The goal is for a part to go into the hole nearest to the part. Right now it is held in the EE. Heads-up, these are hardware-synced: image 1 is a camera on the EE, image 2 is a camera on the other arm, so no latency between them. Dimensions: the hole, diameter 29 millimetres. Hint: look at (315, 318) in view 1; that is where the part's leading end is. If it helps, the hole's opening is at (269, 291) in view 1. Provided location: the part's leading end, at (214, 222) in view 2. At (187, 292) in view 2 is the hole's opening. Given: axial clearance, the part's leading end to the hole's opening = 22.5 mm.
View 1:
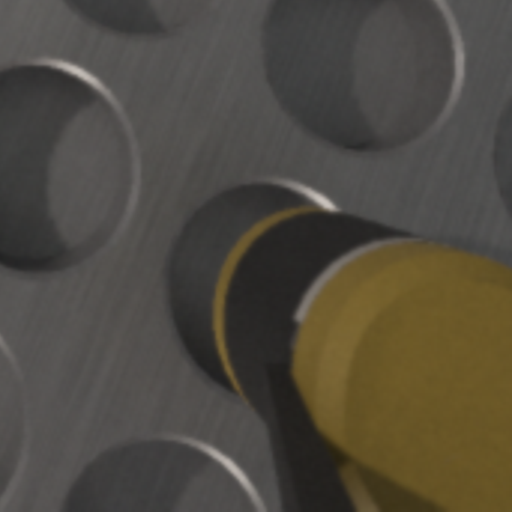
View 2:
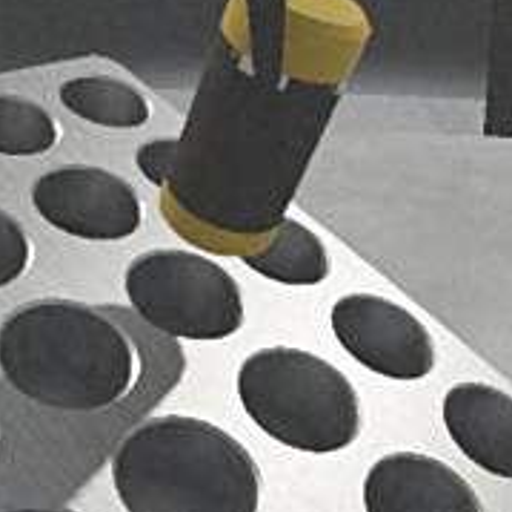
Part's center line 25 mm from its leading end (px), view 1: (372, 355)
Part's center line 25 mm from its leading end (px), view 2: (252, 128)
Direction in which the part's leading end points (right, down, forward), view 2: [-0.34, 0.74, 0.57]
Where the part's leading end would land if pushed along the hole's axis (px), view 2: (184, 294)
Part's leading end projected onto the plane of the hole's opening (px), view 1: (276, 294)
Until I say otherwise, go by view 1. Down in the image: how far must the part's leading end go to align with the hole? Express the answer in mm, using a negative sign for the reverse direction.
-0.3
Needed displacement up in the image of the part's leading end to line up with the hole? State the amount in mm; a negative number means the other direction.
0.3
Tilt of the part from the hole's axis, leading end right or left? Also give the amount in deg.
0°
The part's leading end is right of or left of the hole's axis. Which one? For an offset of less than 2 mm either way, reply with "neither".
neither
